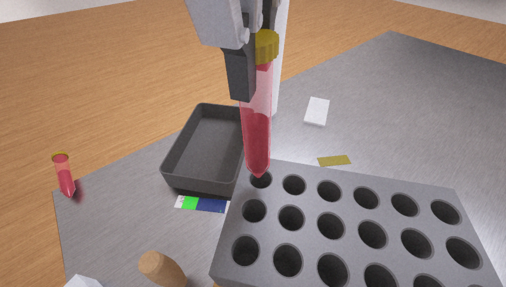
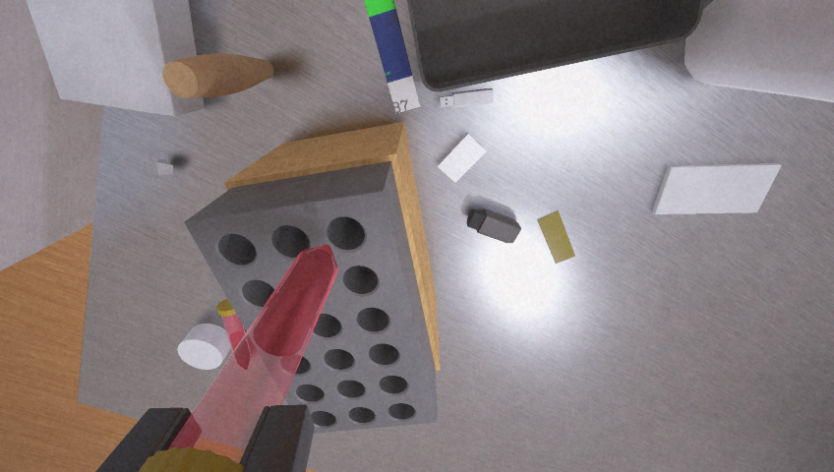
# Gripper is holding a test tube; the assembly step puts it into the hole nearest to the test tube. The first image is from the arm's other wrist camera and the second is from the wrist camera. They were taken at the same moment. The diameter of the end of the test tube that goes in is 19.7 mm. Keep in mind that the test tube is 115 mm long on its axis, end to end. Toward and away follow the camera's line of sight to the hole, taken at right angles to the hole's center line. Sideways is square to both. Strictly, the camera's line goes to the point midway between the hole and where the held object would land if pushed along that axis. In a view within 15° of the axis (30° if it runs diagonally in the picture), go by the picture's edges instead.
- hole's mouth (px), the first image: (260, 178)
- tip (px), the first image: (258, 175)
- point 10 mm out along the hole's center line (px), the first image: (260, 172)
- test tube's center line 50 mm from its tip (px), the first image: (256, 135)
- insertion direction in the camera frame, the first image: [0.00, 0.67, 0.74]
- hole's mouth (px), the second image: (345, 234)
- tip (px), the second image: (326, 248)
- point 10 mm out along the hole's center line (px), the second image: (341, 244)
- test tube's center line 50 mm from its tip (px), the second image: (291, 312)
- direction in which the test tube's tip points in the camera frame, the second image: [0.02, -0.45, 0.89]
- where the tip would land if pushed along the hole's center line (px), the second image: (333, 234)
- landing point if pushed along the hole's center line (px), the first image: (258, 184)
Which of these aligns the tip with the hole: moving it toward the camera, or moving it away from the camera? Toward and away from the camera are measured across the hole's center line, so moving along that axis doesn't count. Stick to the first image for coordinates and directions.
away
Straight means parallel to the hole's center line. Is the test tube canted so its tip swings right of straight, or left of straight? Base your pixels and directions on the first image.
Right
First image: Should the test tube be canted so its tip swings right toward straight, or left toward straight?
Left
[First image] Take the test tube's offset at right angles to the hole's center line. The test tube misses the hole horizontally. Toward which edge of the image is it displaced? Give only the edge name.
left
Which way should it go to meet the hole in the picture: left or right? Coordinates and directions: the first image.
Right
